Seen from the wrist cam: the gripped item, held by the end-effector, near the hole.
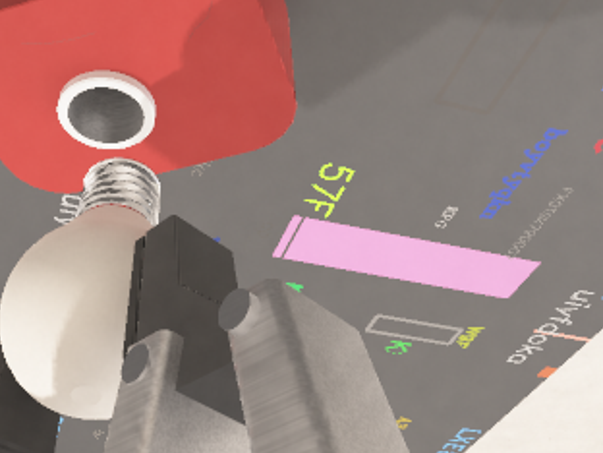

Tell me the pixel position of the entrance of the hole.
(106, 116)
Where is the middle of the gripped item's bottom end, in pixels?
(123, 186)
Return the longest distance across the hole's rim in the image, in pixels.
77 px
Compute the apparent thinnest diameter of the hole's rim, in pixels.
55 px
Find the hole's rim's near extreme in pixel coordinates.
(109, 87)
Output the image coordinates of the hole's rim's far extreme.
(102, 143)
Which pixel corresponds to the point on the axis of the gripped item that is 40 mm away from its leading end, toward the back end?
(91, 364)
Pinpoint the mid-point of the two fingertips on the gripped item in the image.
(100, 298)
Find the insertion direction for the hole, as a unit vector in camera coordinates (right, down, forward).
[0.00, -0.70, 0.72]
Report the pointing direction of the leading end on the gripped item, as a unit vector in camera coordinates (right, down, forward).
[-0.01, -0.56, 0.83]
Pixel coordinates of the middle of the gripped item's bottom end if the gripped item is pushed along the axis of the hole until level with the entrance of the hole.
(130, 125)
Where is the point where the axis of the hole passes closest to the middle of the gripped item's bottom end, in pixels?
(96, 177)
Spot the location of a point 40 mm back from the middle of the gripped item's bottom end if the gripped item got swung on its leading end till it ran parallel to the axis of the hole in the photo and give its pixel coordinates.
(96, 395)
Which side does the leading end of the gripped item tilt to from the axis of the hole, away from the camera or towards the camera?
Away
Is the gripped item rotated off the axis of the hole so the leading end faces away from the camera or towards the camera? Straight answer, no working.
Away
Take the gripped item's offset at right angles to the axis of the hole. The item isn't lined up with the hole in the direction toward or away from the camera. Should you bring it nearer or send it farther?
Nearer
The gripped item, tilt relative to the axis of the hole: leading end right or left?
Right
